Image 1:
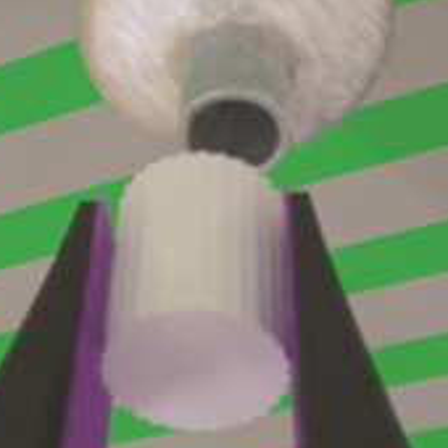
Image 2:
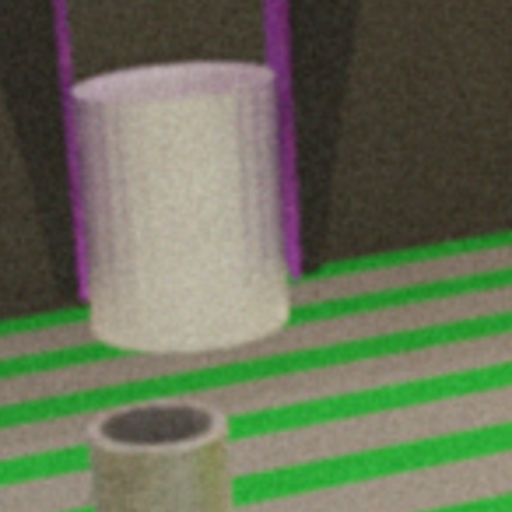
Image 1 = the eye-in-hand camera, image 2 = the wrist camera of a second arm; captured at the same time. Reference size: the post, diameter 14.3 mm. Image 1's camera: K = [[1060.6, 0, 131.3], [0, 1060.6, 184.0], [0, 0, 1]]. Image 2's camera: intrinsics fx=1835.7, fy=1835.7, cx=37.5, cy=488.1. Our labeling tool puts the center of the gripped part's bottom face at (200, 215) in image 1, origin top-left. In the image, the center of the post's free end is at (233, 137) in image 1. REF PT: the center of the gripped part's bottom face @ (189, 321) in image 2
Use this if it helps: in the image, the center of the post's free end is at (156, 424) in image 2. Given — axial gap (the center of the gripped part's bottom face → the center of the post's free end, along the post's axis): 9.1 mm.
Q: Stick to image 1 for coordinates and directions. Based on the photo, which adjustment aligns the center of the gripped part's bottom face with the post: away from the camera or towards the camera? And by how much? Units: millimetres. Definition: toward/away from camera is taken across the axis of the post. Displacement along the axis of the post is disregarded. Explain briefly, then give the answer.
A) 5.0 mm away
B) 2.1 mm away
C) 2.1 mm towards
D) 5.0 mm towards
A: Image 1: leading end at (200, 215), post at (233, 137)
Image 2: leading end at (189, 321), post at (156, 424)
Let g be the gap along the axis, d the offset away from image 1's camera, and s the offset to the right in image 1
s ≈ -3.8 mm
In image 1 it looks 9.5 mm out along the axis: 0.62 g + 0.79 d + 0.02 s = 9.5
In image 2 it looks 10.2 mm out along the axis: 0.94 g + 0.35 d + 0.03 s = 10.2
Solving: g = 9.1 mm, d = 5.0 mm
Final answer: D
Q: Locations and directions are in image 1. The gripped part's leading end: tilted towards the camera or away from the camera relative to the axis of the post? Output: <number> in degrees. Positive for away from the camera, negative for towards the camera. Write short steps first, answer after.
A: Leading end at (200, 215)
20 mm back along its center line: (196, 341)
If it were straight, that would be at (195, 340)
The difference has a component of 0.5 px away from the camera
At about 6.19 px/mm, that's 0.5 / 6.19 = 0.1 mm
Its rear end leans asin(0.1 / 20) = 0° that way
Final answer: 0
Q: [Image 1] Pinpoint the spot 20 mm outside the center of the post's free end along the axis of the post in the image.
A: (232, 248)
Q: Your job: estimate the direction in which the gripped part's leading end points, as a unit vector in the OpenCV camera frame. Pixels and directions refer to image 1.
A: [0.07, -0.65, 0.75]
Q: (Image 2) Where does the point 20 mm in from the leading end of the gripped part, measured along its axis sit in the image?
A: (175, 126)
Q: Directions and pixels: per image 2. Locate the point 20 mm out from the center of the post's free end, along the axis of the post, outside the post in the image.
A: (142, 233)
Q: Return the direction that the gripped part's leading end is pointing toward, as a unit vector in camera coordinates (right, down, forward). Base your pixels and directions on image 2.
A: [0.10, 0.92, 0.37]
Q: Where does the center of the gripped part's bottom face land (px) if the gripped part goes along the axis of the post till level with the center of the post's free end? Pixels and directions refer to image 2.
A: (195, 405)
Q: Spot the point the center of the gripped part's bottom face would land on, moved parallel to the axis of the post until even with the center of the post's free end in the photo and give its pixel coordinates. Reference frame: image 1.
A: (202, 167)
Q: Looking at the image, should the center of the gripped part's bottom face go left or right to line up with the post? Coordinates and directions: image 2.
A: Left
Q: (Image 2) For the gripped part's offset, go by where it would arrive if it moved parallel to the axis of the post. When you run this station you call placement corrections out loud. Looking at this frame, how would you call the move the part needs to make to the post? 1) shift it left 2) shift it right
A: 1
